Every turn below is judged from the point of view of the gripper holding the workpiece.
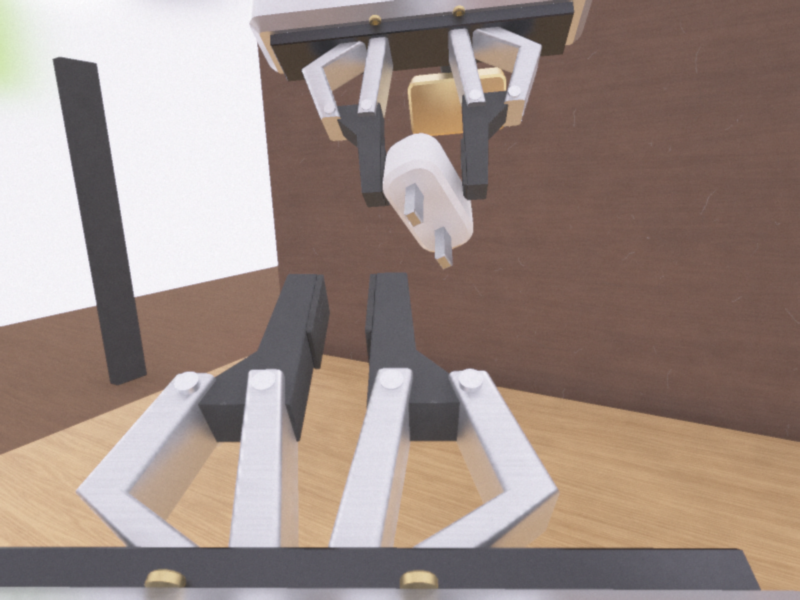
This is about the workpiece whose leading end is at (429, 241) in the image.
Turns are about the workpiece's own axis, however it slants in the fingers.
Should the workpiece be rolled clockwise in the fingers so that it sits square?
no
